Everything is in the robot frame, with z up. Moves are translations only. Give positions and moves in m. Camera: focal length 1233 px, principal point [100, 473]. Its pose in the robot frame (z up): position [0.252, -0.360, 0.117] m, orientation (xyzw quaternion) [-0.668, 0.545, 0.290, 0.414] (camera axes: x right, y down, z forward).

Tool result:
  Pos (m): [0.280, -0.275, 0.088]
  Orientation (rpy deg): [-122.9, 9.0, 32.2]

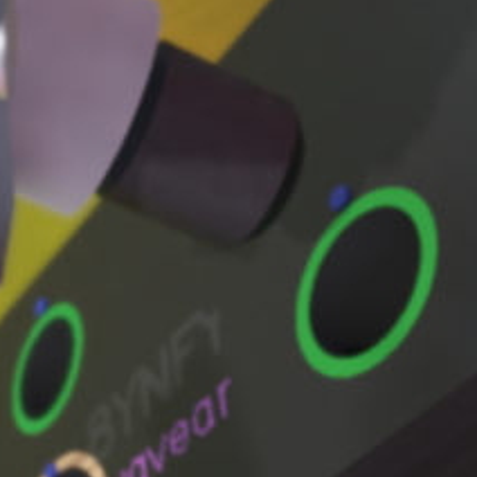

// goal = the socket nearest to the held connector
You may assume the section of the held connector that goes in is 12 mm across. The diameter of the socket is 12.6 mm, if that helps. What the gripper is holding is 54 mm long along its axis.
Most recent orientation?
[-122.9, 9.0, 32.2]
